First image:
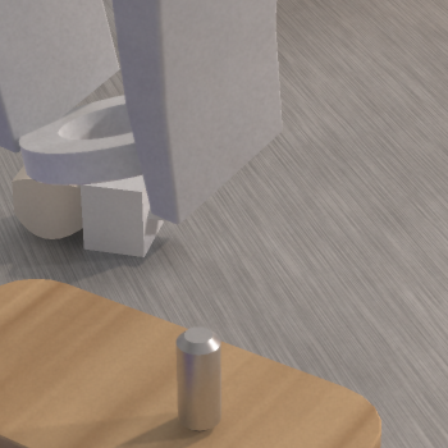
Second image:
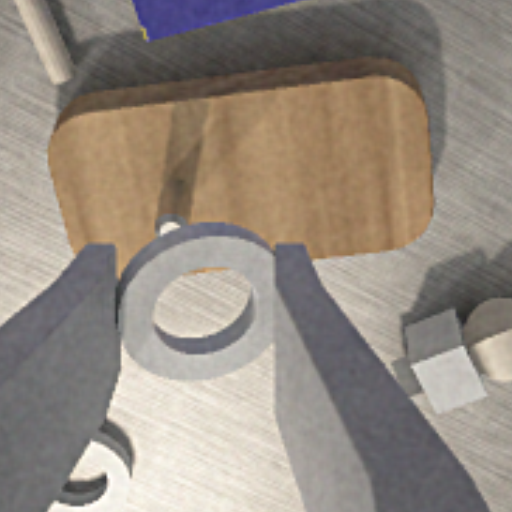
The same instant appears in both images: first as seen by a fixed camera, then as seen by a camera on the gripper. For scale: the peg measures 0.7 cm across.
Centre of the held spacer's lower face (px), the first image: (126, 150)
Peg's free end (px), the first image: (198, 334)
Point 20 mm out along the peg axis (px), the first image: (196, 224)
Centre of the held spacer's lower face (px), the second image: (199, 295)
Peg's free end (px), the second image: (171, 232)
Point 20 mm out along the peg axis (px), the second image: (162, 287)
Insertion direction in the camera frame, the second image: [0.00, -0.53, 0.85]
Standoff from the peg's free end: 32.5 mm
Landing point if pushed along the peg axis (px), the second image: (208, 203)
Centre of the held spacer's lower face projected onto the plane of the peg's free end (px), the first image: (133, 334)
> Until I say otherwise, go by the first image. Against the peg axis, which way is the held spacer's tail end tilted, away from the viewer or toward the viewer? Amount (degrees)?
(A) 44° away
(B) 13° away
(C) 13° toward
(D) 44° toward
B
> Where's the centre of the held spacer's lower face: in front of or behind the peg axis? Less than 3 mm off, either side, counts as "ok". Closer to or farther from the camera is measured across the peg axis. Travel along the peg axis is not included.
ok
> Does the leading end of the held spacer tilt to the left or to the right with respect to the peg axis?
Right
